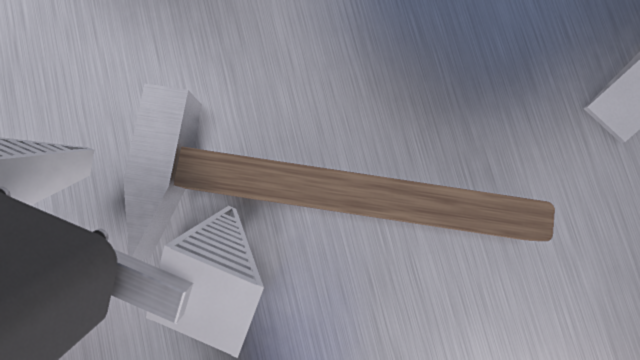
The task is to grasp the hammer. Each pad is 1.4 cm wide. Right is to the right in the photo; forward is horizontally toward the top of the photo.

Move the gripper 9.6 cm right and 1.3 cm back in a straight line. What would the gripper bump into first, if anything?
The hammer
